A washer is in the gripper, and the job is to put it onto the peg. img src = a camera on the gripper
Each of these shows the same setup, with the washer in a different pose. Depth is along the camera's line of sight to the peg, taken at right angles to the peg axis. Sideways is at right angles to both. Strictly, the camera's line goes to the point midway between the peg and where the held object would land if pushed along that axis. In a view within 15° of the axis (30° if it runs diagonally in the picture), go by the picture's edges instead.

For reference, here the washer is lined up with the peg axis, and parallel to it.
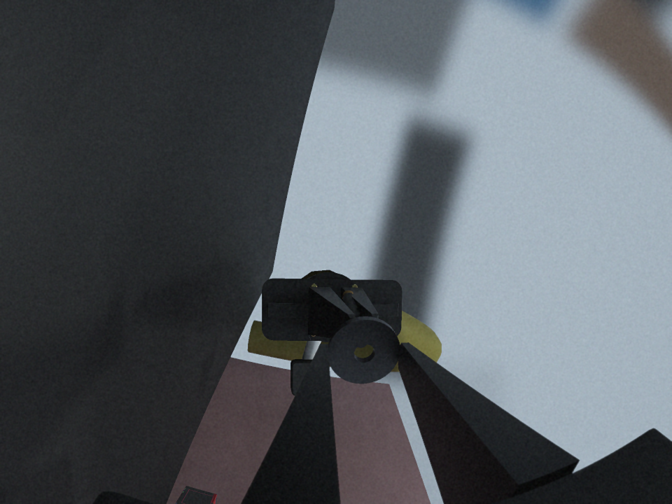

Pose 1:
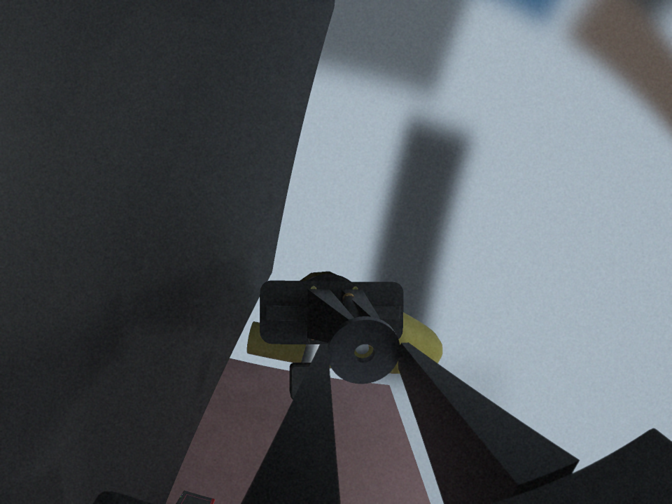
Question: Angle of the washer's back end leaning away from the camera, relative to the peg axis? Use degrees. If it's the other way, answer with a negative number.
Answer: 0
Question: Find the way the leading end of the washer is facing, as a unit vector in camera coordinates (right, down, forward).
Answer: [-0.04, -0.15, 0.99]

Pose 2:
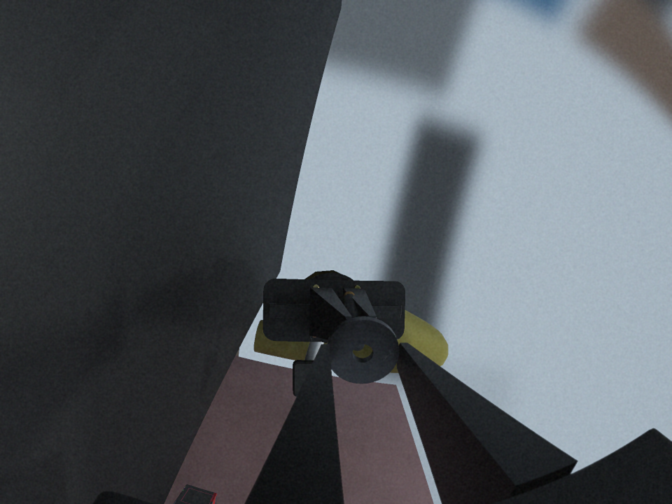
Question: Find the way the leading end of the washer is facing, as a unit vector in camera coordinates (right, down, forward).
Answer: [0.04, -0.16, 0.99]

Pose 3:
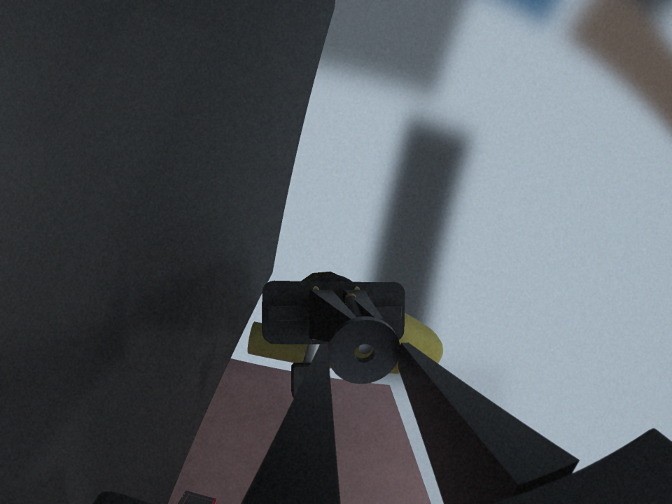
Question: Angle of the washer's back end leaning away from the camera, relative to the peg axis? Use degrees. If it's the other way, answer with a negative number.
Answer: 0
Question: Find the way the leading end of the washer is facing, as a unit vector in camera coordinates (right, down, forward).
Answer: [-0.05, -0.15, 0.99]

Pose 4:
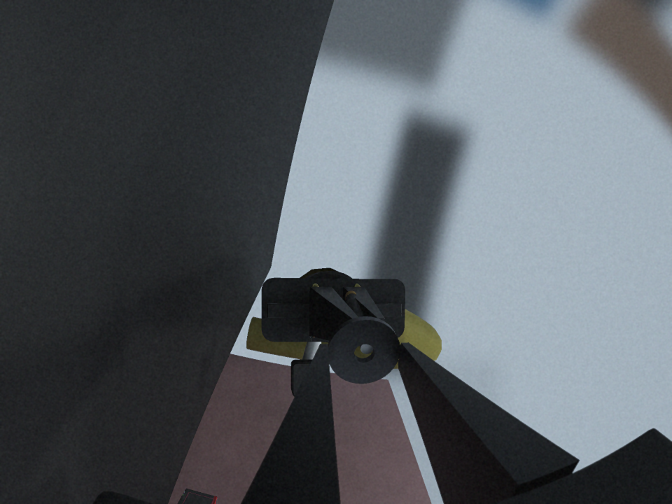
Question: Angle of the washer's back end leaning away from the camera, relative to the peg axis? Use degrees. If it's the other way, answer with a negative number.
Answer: -1
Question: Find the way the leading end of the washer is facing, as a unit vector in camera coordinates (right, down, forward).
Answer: [-0.04, -0.16, 0.99]

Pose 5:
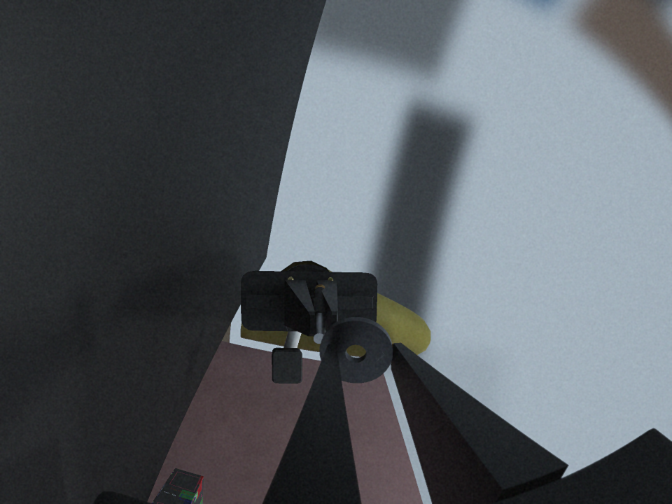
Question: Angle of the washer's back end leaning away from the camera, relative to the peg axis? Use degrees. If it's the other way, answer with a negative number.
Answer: -1
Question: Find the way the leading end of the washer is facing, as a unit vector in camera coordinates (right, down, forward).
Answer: [0.12, -0.20, 0.97]

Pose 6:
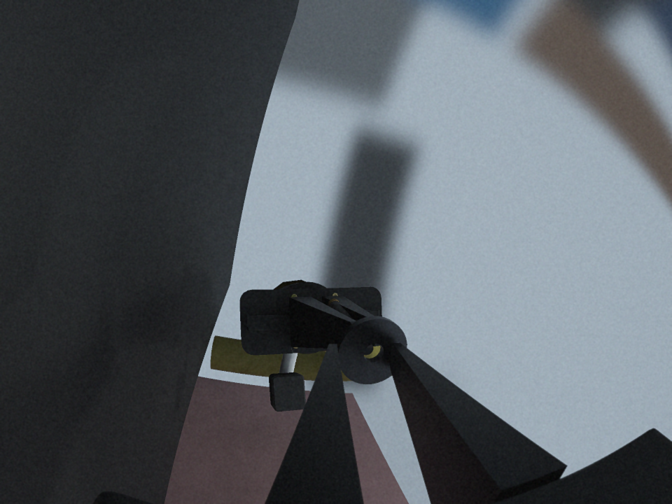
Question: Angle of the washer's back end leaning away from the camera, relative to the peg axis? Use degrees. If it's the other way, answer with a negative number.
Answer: 0
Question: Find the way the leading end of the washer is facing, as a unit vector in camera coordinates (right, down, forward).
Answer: [-0.21, -0.12, 0.97]

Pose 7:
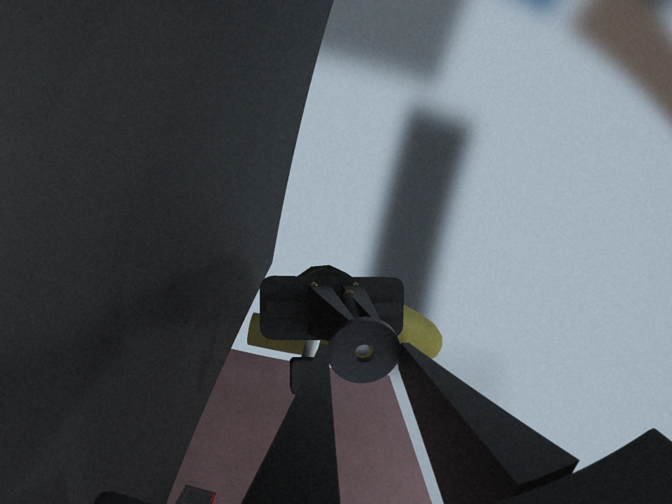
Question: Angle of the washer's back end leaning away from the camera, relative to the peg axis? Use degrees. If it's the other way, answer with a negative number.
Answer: 0
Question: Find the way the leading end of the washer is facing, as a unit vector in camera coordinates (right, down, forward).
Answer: [-0.02, -0.19, 0.98]
